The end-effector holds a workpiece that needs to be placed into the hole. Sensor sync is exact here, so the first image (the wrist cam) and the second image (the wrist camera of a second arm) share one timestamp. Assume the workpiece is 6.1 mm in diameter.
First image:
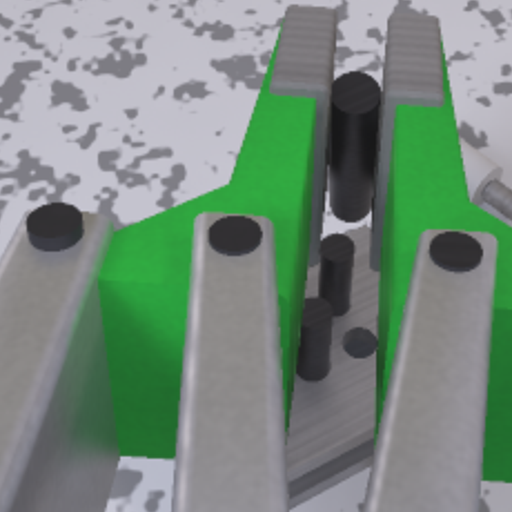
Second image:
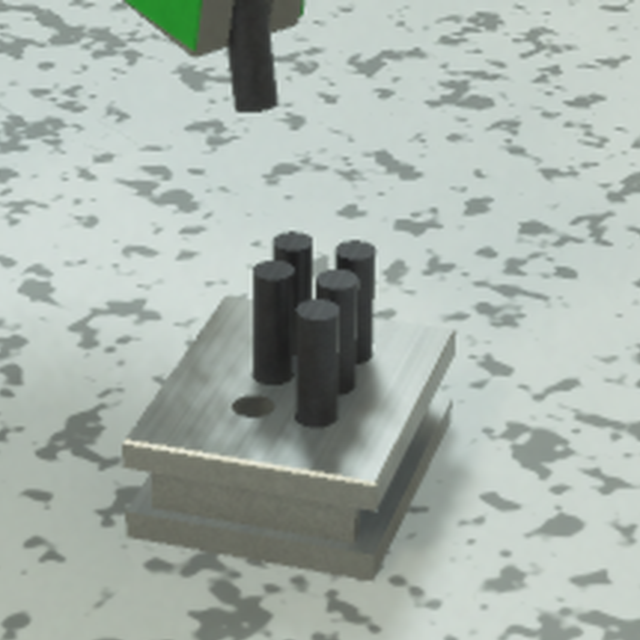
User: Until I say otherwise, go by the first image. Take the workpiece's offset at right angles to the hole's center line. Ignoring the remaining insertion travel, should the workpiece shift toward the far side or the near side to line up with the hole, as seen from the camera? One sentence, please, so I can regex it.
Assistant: It should shift toward the far side.
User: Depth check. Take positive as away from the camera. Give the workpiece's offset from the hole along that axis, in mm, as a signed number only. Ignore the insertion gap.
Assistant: -3.5
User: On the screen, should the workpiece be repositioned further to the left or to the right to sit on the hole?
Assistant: It should be repositioned further to the right.
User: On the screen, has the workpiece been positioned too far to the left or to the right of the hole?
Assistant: It has been positioned too far to the left.
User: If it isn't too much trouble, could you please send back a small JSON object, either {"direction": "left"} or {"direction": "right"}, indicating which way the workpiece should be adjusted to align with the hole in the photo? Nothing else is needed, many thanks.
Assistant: {"direction": "right"}
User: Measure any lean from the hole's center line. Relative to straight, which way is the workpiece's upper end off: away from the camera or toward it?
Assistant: Its upper end is off toward the camera.
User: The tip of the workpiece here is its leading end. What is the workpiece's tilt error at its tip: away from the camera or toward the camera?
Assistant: The tip is off by 12° away from the camera.
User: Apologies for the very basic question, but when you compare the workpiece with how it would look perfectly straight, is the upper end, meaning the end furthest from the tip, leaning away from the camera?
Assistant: No
